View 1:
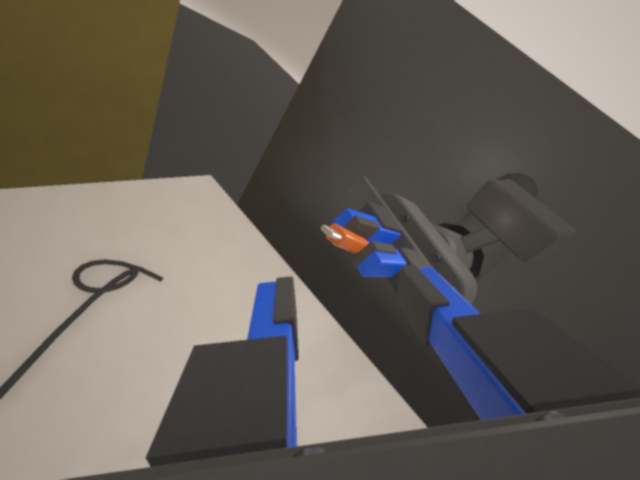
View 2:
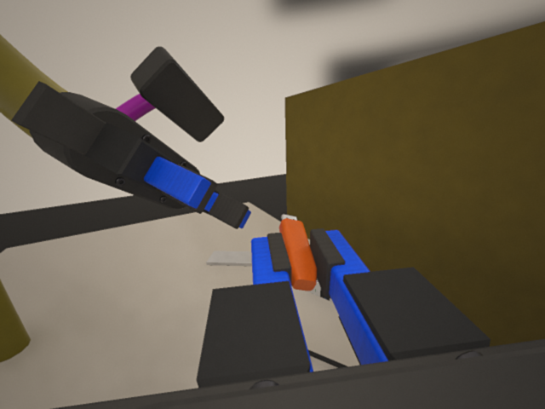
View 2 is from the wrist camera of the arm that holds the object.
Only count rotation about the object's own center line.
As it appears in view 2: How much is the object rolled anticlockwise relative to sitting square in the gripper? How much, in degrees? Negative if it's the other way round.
-19
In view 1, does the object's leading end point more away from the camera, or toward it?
Toward
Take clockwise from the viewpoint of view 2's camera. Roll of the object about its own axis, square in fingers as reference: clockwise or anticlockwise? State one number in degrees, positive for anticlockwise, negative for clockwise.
-19
